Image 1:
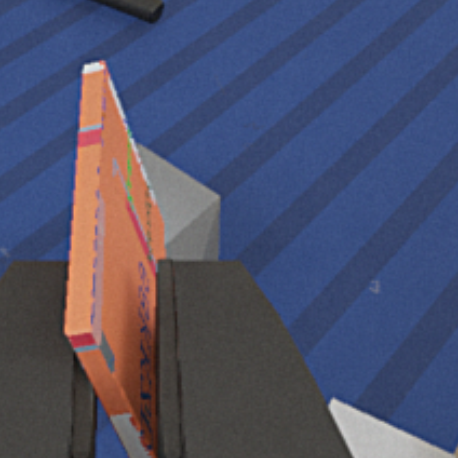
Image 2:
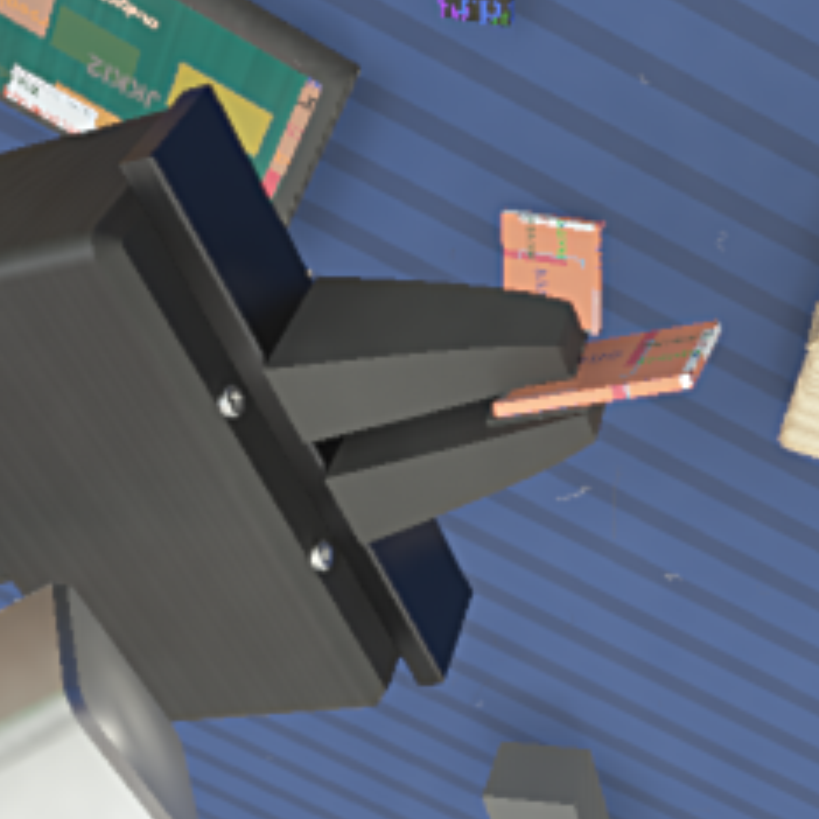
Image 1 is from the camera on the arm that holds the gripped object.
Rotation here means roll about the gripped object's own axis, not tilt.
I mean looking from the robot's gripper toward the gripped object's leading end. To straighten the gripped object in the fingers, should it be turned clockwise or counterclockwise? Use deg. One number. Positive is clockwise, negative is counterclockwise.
16
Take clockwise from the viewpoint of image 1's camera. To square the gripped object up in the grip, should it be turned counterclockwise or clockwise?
clockwise
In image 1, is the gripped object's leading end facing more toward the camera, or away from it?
away
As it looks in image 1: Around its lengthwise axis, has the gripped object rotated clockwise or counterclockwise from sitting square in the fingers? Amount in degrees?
counterclockwise, 16°
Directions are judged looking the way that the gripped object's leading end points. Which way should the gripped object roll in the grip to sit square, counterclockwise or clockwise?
clockwise
